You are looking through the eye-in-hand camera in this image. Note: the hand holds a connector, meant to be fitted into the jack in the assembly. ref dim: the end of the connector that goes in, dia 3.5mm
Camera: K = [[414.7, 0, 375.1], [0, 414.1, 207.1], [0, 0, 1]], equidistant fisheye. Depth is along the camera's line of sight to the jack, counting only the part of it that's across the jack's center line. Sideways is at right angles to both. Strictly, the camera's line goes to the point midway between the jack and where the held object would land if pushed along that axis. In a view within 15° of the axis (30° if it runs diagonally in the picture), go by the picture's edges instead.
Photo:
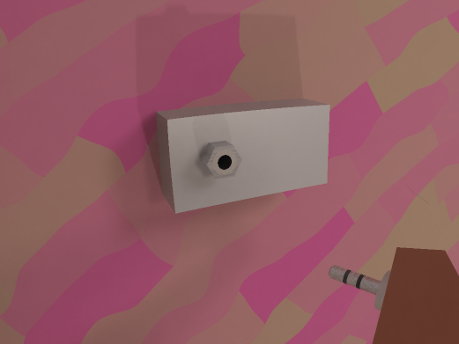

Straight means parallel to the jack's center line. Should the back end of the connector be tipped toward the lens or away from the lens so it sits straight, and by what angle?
Toward the lens, 22.4°
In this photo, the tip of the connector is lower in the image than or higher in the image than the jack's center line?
Lower
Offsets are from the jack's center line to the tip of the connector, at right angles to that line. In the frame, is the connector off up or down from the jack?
down
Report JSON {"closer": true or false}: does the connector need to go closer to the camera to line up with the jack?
{"closer": true}
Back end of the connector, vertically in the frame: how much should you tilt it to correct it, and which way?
15.4°, down
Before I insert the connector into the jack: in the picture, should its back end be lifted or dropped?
Dropped
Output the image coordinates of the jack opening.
(224, 162)
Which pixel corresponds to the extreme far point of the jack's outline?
(229, 166)
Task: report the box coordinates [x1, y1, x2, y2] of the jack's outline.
[217, 154, 231, 169]
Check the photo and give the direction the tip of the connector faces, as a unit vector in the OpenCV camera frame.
[-0.91, -0.27, 0.32]
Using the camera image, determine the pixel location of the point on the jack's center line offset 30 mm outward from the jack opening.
(276, 198)
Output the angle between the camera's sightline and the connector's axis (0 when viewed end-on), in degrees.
68.1
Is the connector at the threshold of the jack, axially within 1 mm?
No
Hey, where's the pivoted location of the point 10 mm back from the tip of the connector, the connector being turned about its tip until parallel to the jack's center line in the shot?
(355, 289)
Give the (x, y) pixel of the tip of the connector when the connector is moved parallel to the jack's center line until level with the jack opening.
(278, 229)
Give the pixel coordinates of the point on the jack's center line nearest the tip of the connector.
(270, 194)
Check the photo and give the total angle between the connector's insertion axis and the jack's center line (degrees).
27.0
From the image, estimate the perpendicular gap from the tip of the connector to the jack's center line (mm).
27.5
